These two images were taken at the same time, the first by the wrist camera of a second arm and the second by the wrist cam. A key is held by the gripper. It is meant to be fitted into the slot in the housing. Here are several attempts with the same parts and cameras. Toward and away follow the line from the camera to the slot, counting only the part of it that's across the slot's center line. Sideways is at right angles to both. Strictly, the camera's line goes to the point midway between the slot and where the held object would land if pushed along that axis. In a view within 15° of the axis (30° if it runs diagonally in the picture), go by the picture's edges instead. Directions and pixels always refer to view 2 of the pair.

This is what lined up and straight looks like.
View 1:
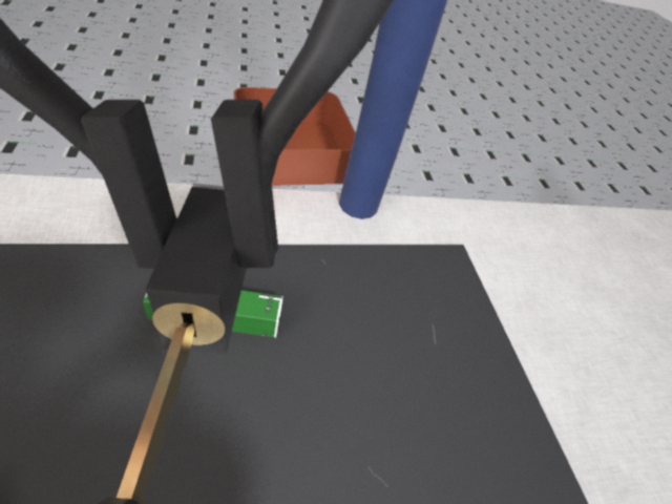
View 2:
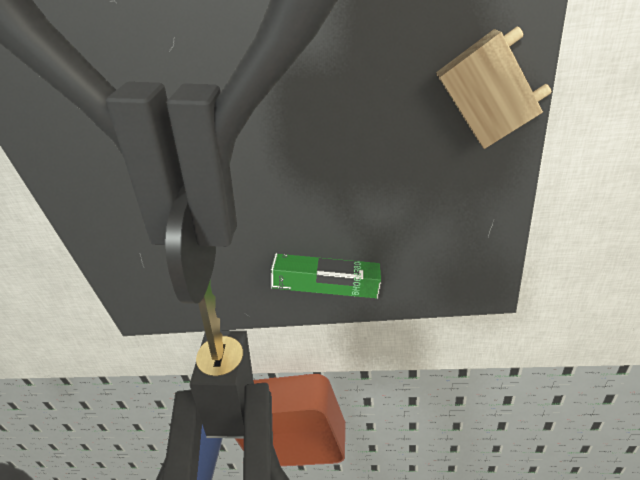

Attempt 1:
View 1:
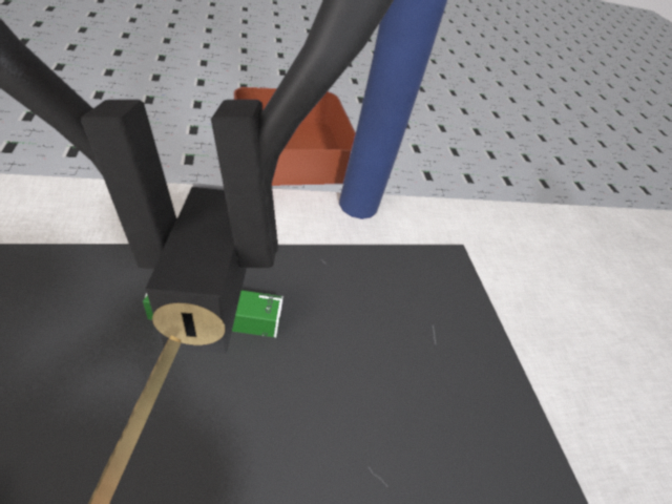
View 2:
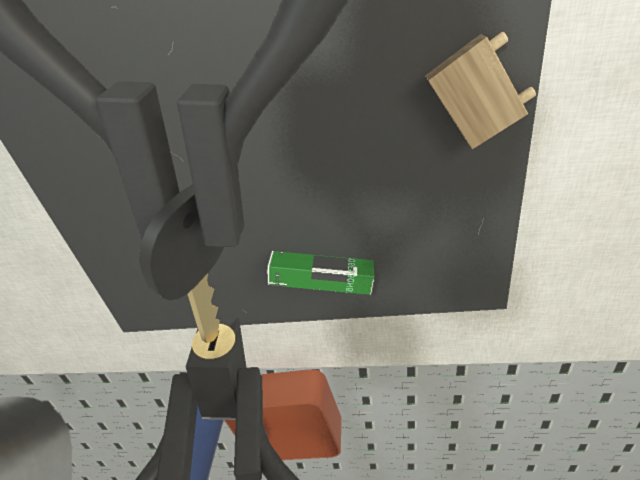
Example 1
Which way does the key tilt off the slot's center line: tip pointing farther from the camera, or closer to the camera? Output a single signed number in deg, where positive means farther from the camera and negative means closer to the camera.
8.5
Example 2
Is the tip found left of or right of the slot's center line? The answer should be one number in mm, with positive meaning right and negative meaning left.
0.2
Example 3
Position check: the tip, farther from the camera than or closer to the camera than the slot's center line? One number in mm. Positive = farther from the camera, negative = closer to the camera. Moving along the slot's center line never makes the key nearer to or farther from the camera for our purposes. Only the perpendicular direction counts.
-2.5
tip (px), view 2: (213, 336)
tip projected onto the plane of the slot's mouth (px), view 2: (215, 346)
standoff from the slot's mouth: 5.4 mm

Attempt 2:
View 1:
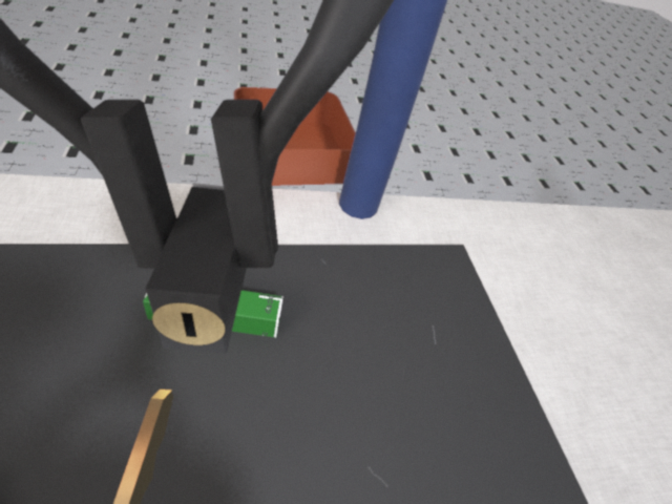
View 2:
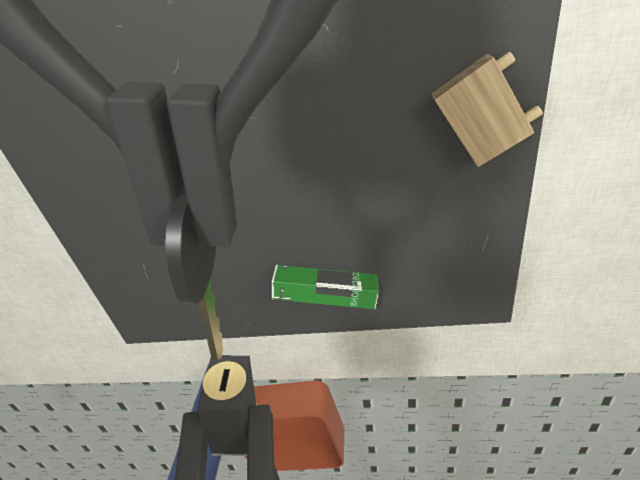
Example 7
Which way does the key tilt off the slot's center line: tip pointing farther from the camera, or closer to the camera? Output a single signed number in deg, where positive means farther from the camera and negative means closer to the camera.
0.1
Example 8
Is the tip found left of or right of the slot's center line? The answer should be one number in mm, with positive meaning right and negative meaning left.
0.0
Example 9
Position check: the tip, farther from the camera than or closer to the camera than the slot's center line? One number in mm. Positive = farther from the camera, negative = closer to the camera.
0.0
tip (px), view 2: (219, 354)
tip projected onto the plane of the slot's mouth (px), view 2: (224, 380)
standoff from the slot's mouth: 14.6 mm

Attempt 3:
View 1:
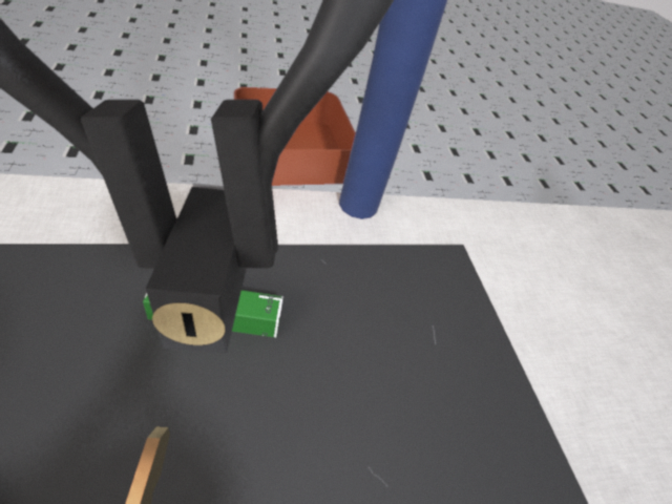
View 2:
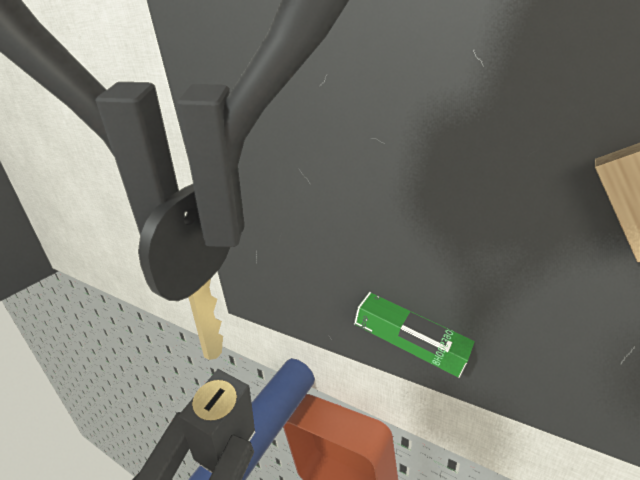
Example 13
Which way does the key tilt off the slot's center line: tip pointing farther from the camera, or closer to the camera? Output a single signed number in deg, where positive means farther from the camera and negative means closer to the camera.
0.3
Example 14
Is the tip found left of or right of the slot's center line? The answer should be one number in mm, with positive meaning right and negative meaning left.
3.6
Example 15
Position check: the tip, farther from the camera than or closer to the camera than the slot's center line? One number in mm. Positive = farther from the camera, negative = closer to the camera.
3.1
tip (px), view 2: (216, 354)
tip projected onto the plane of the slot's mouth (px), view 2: (223, 388)
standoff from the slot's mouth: 19.2 mm

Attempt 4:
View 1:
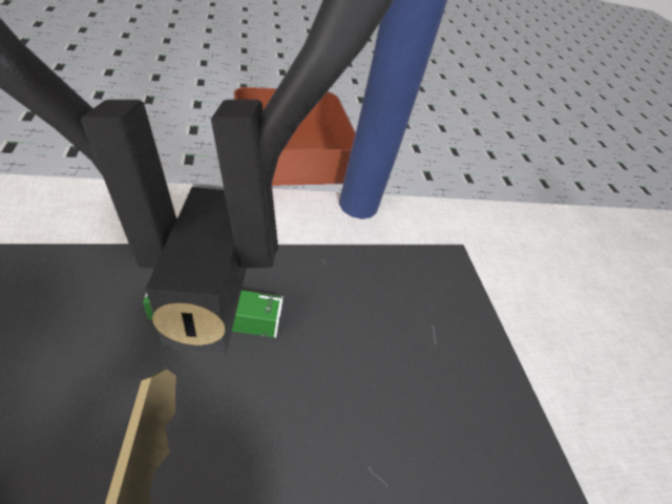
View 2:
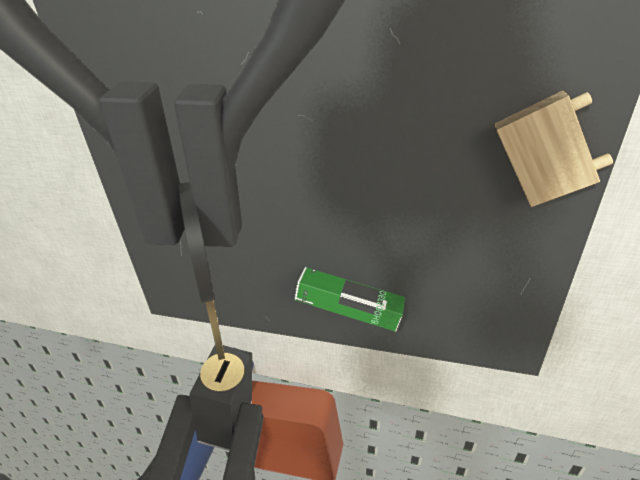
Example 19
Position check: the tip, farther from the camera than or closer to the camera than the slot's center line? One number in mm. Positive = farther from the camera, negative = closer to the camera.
-1.6
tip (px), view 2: (221, 354)
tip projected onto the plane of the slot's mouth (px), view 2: (222, 375)
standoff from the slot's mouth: 11.7 mm
